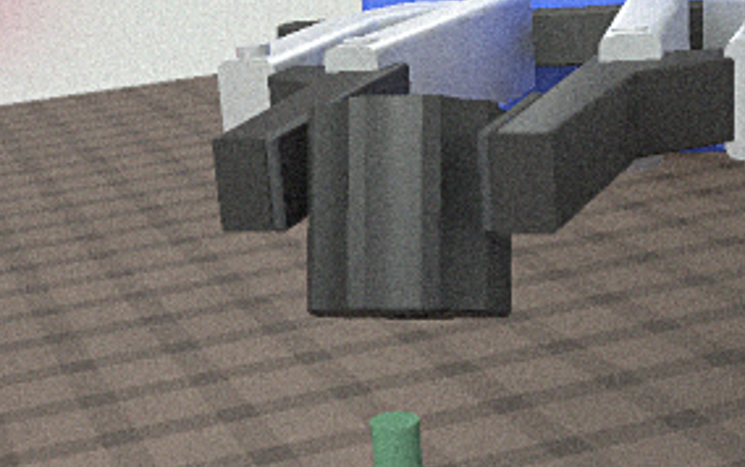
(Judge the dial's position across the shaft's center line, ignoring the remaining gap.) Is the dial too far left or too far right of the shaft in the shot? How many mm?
Right, 2.2 mm
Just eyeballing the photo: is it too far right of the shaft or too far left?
It's too far right.
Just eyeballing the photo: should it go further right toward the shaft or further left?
It should go further left.
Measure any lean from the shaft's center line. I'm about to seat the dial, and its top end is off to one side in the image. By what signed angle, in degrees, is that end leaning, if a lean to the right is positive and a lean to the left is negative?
5°
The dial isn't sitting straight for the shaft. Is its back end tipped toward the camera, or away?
Away
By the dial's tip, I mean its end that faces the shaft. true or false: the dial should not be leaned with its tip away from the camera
false
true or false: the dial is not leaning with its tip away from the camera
true
